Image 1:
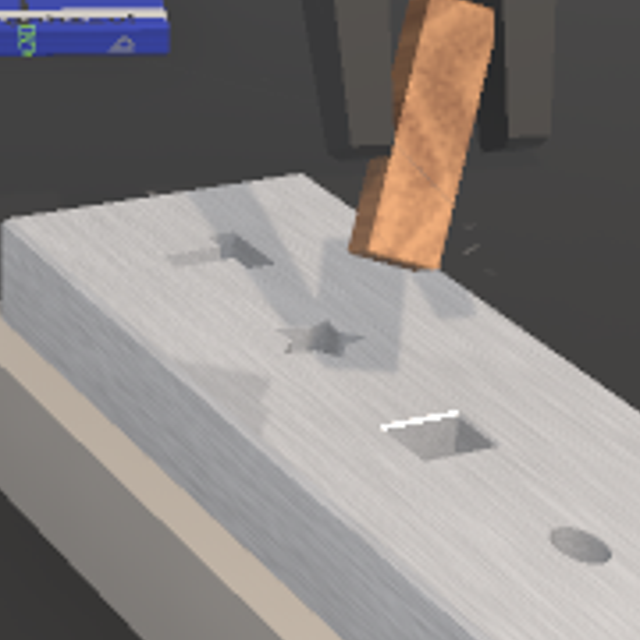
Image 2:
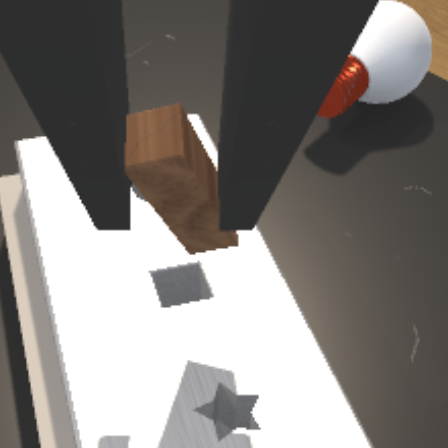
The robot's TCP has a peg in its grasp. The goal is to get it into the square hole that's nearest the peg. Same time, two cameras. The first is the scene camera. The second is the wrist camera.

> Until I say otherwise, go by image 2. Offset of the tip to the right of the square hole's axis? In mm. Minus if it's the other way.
6.1
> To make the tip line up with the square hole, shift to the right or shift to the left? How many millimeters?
6.1 mm left
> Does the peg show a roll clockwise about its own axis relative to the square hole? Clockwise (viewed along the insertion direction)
Yes
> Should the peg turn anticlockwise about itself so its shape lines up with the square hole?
Yes
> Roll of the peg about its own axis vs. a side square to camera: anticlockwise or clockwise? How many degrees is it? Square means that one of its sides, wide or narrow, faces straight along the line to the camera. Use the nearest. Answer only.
25 deg clockwise
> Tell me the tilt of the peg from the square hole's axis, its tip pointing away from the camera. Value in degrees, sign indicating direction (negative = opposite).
24
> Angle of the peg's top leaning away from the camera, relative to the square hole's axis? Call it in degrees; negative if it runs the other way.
-24
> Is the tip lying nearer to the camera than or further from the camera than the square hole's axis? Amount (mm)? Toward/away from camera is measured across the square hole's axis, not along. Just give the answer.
6.5 mm nearer
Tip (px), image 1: (391,262)
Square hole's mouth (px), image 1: (441,435)
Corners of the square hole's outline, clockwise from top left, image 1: (383,426), (457,412), (499,444), (424,460)
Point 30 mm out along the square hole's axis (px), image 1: (450,221)
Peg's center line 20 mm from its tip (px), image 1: (427,114)
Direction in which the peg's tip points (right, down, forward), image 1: [-0.24, 0.95, -0.19]
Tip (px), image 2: (212,228)
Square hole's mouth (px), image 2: (181,284)
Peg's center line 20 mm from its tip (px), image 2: (180,180)
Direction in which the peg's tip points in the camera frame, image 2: [0.29, 0.39, 0.88]
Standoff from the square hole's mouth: 22.0 mm
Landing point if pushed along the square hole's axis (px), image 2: (209,306)
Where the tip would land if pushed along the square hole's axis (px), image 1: (385,417)
